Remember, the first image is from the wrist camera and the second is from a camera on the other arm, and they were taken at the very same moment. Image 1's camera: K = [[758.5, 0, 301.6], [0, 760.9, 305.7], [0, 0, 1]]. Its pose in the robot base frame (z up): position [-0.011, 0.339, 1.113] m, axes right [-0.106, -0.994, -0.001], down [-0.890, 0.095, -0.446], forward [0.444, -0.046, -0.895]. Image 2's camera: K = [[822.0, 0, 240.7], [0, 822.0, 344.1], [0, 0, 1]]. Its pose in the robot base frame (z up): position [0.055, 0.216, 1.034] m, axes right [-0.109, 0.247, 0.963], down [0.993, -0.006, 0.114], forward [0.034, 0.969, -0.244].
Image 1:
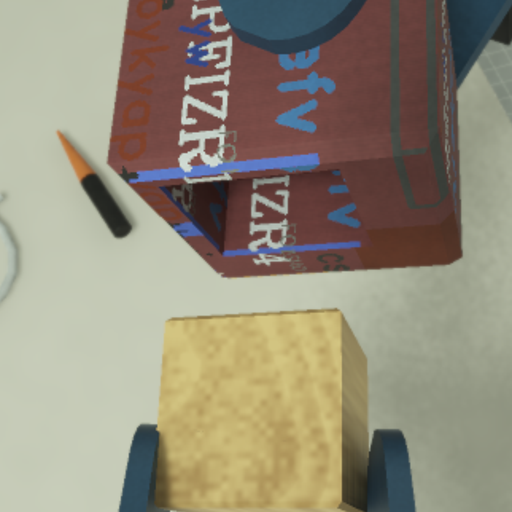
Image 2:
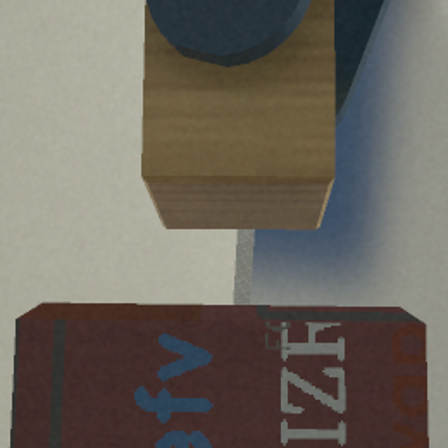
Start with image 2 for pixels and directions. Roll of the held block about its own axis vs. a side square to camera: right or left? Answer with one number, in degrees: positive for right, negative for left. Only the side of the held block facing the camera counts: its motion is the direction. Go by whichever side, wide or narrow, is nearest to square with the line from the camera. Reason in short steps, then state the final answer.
Across its leading end, its midline runs from (158, 208) to (321, 208)
Square to the camera, that would run from (157, 207) to (321, 209)
So it's rolled about 1° left
=> -1
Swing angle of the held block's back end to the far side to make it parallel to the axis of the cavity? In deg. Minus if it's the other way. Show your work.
Leading end at (239, 208)
20 mm back along its center line: (240, 83)
If it were straight, that would be at (240, 84)
The difference has a component of 1.4 px to the near side
At about 2.89 px/mm, that's 1.4 / 2.89 = 0.5 mm
Its back end leans asin(0.5 / 20) = 1° that way, so its leading end points to the far side
=> 1
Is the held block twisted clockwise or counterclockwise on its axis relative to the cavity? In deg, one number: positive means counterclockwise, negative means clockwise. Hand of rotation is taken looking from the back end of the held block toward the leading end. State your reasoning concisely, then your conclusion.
Across its leading end, its midline runs from (158, 208) to (321, 208)
Matched to the cavity, that would run from (157, 207) to (321, 209)
So it's rolled about 2° clockwise
=> -2
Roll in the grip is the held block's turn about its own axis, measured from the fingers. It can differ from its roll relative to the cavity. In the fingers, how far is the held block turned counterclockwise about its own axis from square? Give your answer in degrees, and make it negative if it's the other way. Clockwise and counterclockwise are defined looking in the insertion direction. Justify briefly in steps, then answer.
Across its leading end, its midline runs from (158, 208) to (321, 208)
Square in the fingers, that would run from (163, 214) to (320, 202)
So it's rolled about 15° counterclockwise
=> 15
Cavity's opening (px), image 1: (273, 218)
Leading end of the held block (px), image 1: (274, 337)
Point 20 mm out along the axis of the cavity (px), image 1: (267, 333)
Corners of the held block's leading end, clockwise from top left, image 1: (172, 317), (336, 308), (362, 353), (224, 360)
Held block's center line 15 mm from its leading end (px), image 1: (271, 429)
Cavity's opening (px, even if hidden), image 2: (253, 338)
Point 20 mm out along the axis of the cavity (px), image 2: (254, 209)
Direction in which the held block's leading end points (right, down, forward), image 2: [-0.01, 0.99, -0.11]
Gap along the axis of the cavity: 20.0 mm
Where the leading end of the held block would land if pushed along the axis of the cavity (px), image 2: (238, 337)
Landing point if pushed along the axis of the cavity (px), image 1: (279, 223)
